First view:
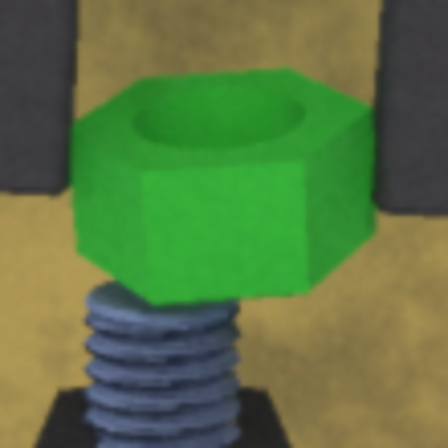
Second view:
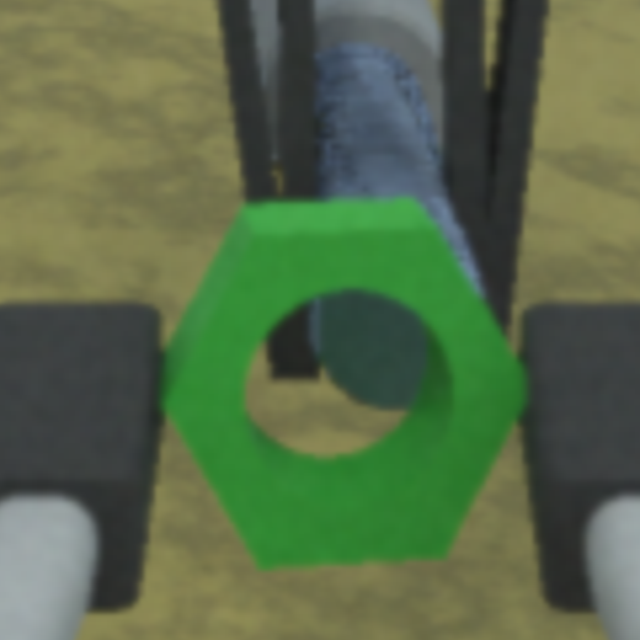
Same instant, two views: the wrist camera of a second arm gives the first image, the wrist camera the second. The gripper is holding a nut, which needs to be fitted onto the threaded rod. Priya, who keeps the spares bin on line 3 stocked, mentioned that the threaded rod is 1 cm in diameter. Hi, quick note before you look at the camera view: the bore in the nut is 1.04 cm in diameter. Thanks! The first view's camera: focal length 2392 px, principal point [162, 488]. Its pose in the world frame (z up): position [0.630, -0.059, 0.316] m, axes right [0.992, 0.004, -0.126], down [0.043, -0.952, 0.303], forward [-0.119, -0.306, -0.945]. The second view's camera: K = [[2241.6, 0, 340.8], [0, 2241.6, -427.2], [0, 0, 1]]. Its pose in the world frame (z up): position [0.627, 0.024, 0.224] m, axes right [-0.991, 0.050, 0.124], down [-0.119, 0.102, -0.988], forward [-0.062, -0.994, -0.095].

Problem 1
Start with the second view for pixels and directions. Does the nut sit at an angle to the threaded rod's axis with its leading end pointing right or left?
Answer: left
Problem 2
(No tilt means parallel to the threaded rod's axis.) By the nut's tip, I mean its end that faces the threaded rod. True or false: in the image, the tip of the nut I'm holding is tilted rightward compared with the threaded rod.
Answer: False
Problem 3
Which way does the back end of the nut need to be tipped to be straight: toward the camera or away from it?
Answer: The back end needs to be tipped away from the camera.
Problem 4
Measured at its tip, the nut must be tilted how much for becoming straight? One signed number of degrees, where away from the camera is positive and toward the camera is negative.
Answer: -9°
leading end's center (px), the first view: [226, 247]
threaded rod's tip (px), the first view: [162, 293]
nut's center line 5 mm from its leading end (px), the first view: [221, 172]
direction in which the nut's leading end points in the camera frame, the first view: [0.07, 0.87, 0.49]
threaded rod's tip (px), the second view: [399, 328]
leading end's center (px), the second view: [329, 354]
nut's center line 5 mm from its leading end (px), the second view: [341, 378]
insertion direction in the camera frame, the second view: [-0.05, -0.07, 1.00]
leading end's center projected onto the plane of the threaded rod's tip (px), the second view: [327, 332]
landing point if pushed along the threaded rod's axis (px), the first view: [226, 293]
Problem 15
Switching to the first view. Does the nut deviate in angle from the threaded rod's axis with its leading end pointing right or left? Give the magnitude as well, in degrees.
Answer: 4 deg right
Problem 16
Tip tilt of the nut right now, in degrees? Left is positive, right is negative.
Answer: -4°
